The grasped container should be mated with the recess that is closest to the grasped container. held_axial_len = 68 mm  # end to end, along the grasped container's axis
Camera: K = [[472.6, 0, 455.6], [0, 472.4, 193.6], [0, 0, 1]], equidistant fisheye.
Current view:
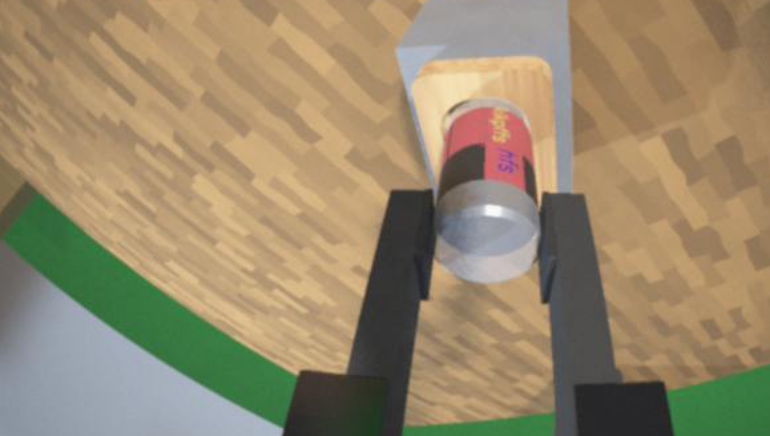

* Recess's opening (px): (482, 133)
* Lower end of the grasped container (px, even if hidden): (488, 130)
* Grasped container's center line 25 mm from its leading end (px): (488, 166)
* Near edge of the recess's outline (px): (490, 99)
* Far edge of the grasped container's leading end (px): (482, 159)
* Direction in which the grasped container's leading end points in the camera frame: [0.06, -0.65, 0.76]
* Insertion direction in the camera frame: [0.19, -0.70, 0.69]
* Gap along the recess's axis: 2.5 mm
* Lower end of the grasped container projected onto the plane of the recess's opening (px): (489, 127)

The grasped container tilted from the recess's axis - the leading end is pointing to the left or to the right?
Left

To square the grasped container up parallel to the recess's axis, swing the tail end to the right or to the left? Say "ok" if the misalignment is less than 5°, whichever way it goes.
Left

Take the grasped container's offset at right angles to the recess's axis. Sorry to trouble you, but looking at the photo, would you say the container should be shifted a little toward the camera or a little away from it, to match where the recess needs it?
away

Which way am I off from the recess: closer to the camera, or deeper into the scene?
Closer to the camera.

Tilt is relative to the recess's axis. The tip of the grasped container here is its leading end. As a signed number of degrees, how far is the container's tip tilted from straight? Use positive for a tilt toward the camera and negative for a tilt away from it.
-6°
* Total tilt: 9°
